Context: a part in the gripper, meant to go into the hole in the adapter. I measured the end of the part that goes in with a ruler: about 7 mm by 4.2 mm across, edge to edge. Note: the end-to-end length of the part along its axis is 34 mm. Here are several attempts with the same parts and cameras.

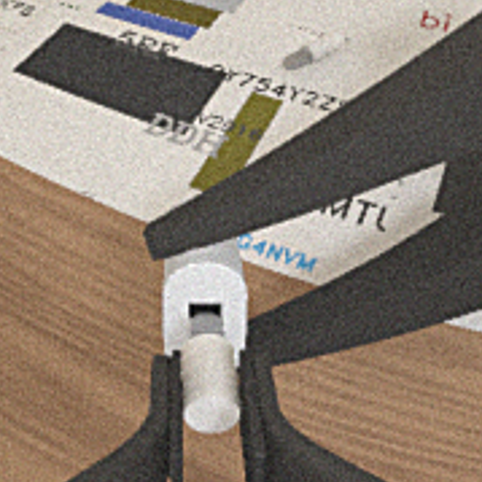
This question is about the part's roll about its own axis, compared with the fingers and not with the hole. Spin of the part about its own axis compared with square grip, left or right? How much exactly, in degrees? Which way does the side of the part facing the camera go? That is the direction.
0°
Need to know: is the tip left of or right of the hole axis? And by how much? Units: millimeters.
0 mm
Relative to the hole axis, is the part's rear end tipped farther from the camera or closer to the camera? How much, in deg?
0°
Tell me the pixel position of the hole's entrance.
(205, 311)

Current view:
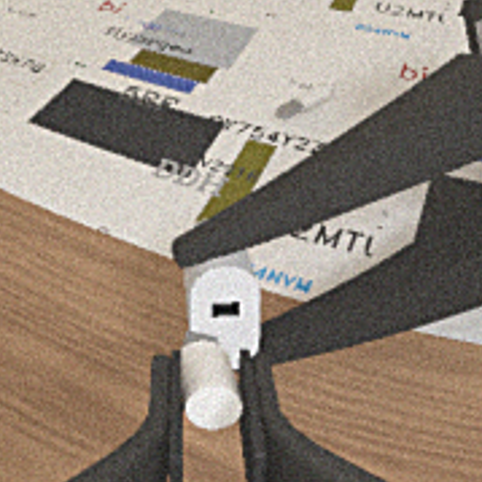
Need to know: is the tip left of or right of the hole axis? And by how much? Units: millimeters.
Left, 8 mm
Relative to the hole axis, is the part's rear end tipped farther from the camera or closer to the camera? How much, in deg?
Closer, 5°
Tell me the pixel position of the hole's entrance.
(225, 309)

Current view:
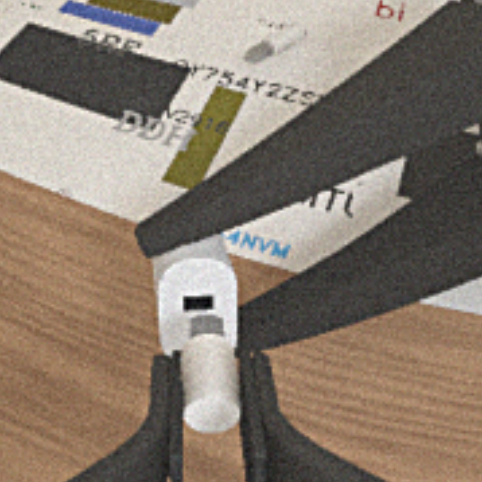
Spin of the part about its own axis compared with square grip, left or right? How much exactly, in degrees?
0°
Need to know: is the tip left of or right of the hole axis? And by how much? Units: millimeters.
Right, 1 mm
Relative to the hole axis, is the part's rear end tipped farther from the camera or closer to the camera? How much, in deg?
Closer, 2°
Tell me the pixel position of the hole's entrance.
(198, 303)
